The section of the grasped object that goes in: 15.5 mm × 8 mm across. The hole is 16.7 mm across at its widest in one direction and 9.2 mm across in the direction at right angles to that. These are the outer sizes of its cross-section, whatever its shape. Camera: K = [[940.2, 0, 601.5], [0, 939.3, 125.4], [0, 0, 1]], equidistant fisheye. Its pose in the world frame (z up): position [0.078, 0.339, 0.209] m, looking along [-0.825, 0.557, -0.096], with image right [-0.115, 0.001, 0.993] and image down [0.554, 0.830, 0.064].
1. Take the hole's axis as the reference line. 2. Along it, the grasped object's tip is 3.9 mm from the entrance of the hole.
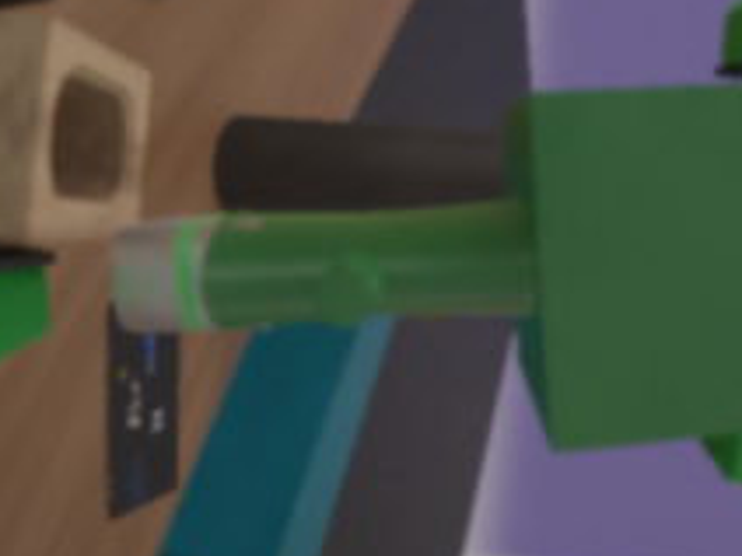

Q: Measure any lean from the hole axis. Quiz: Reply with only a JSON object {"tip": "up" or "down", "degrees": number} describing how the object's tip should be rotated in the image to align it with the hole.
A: {"tip": "up", "degrees": 7}
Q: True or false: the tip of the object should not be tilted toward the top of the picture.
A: False
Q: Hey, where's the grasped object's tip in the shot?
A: (142, 272)
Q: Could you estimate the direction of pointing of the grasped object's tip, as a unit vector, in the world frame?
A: [0.28, -0.05, -0.96]
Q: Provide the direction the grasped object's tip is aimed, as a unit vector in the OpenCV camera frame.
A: [-0.98, 0.05, -0.17]
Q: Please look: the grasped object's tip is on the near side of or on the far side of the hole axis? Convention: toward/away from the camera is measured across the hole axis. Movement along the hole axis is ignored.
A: far side
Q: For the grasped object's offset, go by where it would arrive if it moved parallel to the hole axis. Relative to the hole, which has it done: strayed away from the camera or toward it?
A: away
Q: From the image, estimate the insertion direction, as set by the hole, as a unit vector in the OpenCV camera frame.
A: [-0.99, -0.07, -0.14]
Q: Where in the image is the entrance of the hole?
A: (97, 143)
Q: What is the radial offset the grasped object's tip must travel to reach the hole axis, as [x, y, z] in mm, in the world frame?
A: [-4.7, -8.9, 0.3]
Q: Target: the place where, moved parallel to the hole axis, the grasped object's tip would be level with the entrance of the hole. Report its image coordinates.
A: (99, 267)
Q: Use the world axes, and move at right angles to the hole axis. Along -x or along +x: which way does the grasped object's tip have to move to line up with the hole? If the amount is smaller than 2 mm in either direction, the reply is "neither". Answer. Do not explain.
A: -x
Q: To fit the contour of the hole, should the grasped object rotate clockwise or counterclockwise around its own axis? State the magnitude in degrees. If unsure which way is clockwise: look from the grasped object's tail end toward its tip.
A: clockwise, 5 degrees
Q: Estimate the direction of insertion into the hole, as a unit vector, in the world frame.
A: [0.19, -0.14, -0.97]
